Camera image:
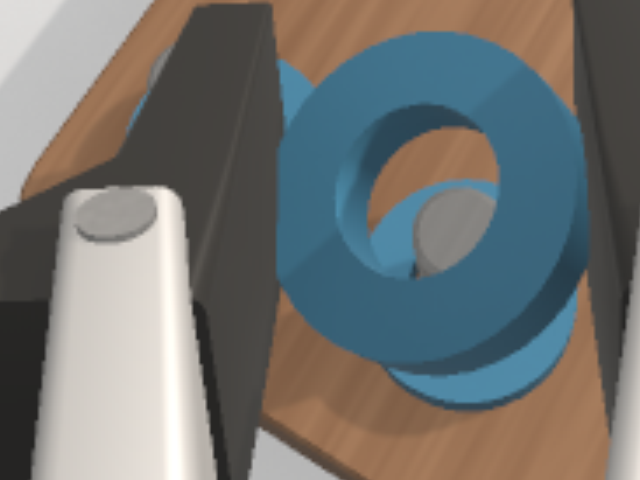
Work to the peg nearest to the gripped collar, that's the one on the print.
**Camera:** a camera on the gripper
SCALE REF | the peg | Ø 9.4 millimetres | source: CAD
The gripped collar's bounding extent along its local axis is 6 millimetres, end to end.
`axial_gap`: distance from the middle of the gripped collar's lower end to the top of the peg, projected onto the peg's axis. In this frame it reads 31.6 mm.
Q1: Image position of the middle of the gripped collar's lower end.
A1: (445, 209)
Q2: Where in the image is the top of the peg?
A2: (460, 232)
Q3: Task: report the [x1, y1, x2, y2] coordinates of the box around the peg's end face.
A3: [418, 192, 501, 274]
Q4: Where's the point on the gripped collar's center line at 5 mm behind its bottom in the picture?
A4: (419, 192)
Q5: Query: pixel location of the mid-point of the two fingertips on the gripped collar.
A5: (428, 104)
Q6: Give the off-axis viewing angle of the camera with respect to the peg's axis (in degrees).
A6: 15°
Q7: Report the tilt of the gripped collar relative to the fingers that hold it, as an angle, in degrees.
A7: 54°
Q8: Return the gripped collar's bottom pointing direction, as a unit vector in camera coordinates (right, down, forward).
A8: [0.38, 0.42, 0.82]
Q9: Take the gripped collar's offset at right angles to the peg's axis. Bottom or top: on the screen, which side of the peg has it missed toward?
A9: bottom
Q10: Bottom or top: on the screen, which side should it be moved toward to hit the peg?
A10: top
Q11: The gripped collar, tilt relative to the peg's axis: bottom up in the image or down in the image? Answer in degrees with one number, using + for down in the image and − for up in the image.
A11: -1
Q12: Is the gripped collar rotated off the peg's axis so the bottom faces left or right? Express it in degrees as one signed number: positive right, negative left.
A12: 19
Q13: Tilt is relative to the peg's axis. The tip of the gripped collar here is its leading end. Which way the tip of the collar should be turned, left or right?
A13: It should be turned to the left.
